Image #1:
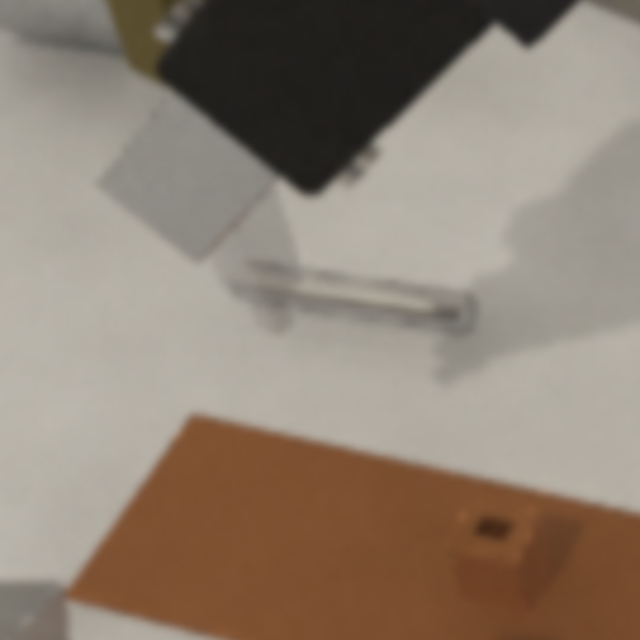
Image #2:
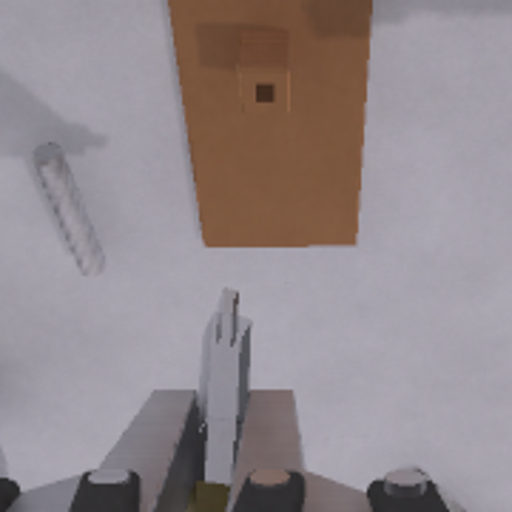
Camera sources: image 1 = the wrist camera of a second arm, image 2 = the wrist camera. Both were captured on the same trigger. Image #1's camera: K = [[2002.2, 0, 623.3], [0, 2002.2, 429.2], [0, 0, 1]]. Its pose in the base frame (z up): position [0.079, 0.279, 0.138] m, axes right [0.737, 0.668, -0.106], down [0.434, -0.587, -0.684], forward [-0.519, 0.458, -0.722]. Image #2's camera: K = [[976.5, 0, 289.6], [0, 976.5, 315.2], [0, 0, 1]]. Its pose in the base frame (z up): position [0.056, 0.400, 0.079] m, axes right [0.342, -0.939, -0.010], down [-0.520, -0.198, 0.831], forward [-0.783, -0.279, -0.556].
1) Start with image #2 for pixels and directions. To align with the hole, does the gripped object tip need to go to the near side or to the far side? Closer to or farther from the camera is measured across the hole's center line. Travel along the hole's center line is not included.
Near side

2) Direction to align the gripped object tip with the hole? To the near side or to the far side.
Near side
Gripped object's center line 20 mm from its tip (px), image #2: (222, 397)
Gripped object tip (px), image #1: (275, 325)
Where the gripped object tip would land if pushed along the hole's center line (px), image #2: (233, 206)
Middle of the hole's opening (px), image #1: (493, 528)
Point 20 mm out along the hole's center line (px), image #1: (465, 407)

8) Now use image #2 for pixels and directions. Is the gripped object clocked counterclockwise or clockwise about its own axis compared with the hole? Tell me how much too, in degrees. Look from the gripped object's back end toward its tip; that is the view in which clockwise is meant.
Unclear from this view: somewhere between 27.0° clockwise and 13.0° counterclockwise. A closer look or another angle would help.
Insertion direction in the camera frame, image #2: [0.01, -0.83, 0.56]
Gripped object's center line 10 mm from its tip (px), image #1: (255, 260)
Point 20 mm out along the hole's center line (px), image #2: (261, 190)
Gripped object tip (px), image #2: (228, 294)
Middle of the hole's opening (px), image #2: (264, 93)
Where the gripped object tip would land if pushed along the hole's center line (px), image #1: (312, 440)

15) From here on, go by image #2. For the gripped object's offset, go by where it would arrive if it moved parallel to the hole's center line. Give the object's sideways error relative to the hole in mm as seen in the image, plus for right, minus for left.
-4.3 mm

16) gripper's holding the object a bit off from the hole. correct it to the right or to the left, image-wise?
to the right

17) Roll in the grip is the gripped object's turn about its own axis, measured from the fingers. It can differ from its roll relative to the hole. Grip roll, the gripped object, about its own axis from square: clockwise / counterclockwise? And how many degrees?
Hard to tell from this view: probably between 44.0° clockwise and 4.0° clockwise. A closer look or another angle would help.
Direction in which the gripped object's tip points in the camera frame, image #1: [0.10, 0.68, 0.72]

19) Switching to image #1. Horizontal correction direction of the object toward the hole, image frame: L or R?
R

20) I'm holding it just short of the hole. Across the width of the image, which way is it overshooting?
To the left.
